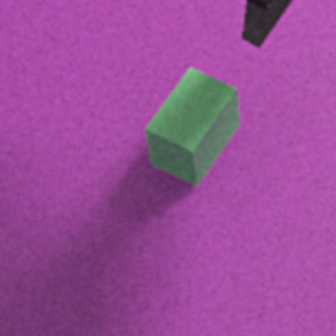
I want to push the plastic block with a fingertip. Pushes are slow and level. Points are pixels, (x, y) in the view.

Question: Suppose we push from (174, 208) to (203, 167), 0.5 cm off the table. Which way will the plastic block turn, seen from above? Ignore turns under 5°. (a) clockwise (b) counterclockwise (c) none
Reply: b
